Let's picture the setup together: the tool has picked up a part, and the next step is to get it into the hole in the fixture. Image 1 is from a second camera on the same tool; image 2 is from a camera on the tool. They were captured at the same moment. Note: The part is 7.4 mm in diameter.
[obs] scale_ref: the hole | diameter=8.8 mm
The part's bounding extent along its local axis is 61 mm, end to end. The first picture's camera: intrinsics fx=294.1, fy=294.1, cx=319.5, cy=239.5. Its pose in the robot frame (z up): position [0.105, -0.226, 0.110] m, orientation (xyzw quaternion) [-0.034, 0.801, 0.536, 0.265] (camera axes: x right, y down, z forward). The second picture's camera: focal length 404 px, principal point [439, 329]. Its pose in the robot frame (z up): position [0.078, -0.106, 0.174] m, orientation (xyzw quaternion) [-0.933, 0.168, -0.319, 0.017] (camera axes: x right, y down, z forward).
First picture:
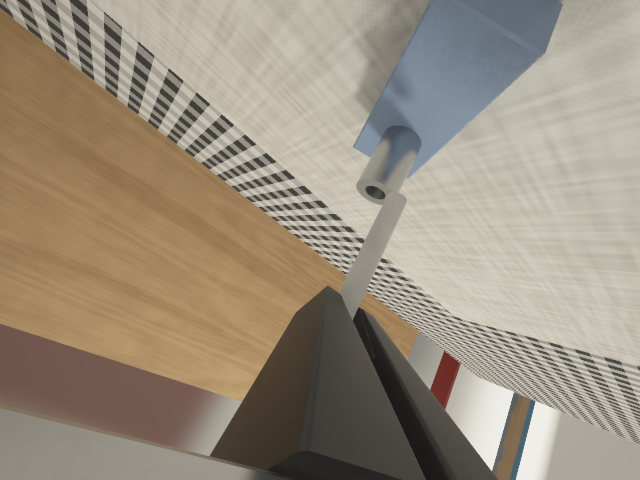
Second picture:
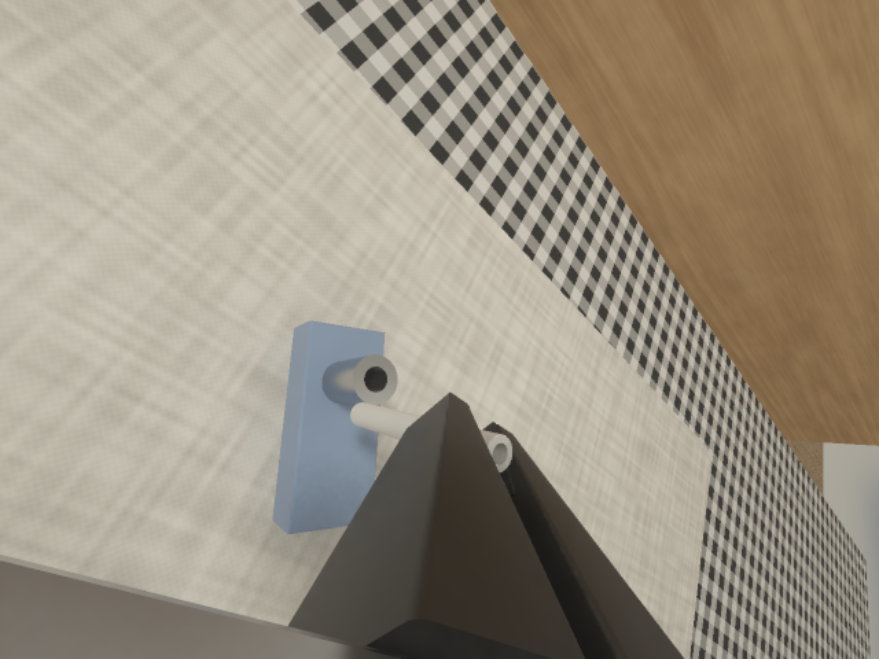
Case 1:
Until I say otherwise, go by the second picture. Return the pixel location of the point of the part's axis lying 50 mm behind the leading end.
[464, 443]

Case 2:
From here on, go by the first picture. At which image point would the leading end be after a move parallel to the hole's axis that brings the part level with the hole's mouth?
[401, 189]

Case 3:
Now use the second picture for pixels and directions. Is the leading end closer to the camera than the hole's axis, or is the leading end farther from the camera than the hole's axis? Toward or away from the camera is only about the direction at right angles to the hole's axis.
Closer

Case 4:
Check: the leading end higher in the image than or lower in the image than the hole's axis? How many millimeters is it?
Lower, 11.1 mm

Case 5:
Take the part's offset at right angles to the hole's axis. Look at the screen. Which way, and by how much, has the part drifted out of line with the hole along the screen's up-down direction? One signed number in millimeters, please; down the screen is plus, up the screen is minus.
+11.1 mm

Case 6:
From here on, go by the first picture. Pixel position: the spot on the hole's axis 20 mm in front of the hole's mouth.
[353, 234]

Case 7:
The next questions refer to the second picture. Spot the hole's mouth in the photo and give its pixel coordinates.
[376, 379]

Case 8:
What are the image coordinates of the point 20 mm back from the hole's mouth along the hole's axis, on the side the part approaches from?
[407, 376]

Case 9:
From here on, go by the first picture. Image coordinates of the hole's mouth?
[375, 192]

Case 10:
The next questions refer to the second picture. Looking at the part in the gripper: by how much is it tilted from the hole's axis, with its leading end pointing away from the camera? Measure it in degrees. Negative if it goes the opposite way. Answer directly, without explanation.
-1

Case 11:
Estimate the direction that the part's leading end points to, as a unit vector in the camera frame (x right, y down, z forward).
[-0.60, 0.04, 0.80]

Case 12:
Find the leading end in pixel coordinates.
[361, 414]

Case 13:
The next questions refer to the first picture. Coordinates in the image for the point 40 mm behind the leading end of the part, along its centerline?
[350, 295]

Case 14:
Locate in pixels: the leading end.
[397, 198]

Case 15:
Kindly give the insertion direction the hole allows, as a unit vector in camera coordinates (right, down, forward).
[0.46, -0.84, 0.28]

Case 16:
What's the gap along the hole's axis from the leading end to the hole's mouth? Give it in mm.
4.3 mm

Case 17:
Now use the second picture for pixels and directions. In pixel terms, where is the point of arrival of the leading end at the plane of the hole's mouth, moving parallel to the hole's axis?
[355, 413]

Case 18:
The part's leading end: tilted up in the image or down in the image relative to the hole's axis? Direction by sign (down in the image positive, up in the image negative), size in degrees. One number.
-6

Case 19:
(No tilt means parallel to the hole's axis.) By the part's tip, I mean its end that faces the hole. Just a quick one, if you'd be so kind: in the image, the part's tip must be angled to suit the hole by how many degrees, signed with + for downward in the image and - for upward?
+6°
